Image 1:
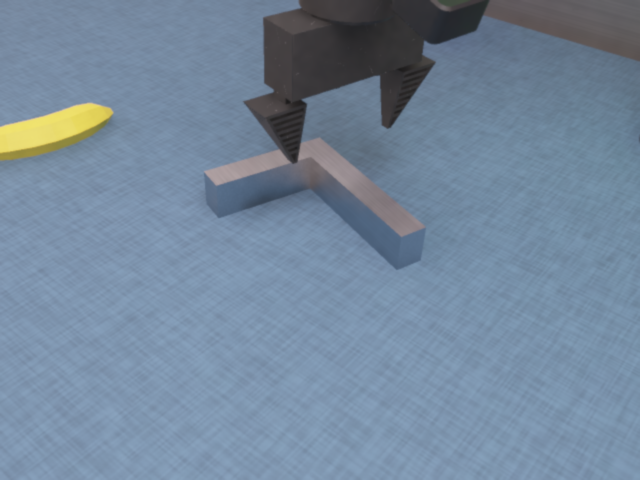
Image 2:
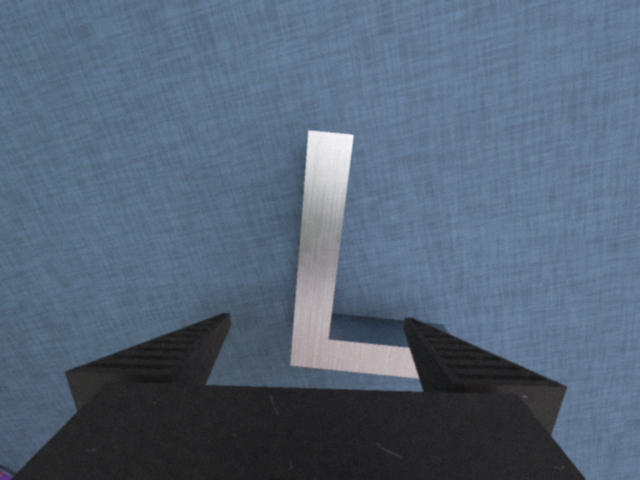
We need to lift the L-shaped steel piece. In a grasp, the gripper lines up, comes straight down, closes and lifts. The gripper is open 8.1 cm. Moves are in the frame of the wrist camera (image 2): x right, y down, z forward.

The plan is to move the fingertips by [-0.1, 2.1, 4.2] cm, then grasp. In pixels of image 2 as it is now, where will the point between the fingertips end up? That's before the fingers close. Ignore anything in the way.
[316, 334]

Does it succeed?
No
